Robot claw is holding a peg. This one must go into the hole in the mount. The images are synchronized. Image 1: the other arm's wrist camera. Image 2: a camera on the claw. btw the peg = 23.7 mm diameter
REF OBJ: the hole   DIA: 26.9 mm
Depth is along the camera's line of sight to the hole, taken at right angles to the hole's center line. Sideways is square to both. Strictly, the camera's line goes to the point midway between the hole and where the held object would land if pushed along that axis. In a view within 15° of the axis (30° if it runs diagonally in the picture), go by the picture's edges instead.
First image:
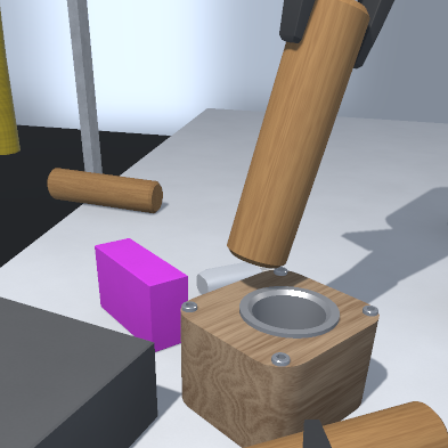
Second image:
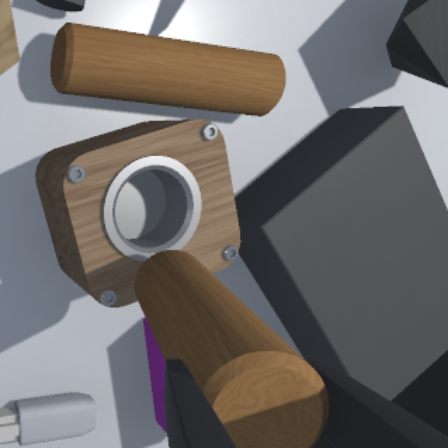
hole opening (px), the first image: [289, 308]
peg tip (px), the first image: [255, 258]
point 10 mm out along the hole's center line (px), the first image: [292, 283]
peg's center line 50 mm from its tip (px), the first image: [298, 123]
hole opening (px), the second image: [153, 209]
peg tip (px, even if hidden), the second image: [169, 283]
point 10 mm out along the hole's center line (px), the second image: [167, 214]
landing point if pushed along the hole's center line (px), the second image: [155, 275]
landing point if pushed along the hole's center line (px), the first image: [253, 283]

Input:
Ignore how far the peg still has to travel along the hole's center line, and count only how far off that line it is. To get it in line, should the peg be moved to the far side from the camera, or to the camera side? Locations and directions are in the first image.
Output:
To the camera side, 18 mm.

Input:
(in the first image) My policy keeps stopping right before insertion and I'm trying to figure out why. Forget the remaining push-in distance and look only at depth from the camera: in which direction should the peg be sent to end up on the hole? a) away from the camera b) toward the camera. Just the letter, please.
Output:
b

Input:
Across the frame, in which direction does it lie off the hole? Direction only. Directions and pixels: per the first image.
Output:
left

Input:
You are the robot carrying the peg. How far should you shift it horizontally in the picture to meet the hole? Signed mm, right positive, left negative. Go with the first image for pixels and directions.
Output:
+14 mm

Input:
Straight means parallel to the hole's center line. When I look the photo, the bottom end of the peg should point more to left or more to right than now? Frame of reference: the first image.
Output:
right

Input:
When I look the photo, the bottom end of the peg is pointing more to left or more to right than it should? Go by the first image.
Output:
left

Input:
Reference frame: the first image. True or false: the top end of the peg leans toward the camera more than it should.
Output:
False
